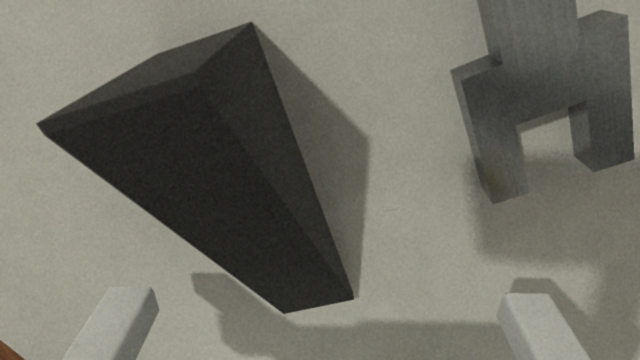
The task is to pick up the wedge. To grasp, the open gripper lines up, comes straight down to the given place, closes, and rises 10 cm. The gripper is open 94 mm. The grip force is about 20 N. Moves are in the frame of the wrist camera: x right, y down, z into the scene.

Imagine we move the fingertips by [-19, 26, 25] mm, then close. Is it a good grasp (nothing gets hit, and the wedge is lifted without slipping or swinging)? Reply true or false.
false

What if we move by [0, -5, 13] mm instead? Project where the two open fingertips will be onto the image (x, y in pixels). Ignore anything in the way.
[175, 267] and [478, 271]

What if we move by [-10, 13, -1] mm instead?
[123, 343] and [462, 349]
